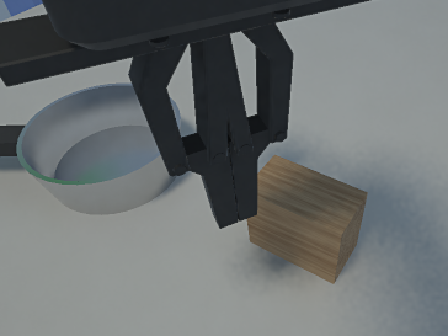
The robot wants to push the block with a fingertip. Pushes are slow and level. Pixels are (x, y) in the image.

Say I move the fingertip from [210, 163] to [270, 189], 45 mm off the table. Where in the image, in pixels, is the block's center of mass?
[304, 219]

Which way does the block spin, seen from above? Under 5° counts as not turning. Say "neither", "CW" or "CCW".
neither
